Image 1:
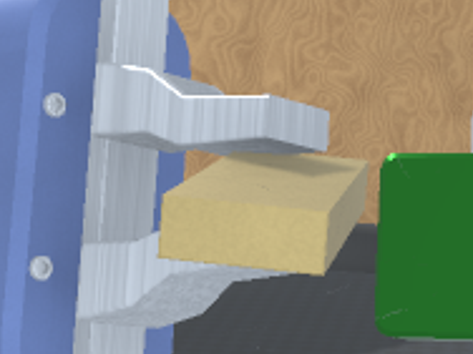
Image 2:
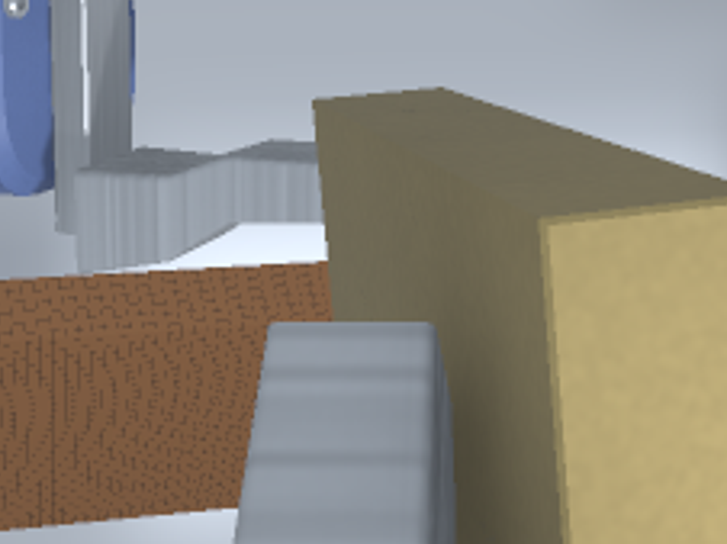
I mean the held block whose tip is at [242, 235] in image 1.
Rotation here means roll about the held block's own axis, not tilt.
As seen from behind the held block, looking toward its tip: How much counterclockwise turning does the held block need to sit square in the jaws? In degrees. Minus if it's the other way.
-4.0
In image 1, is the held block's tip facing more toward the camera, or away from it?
Toward
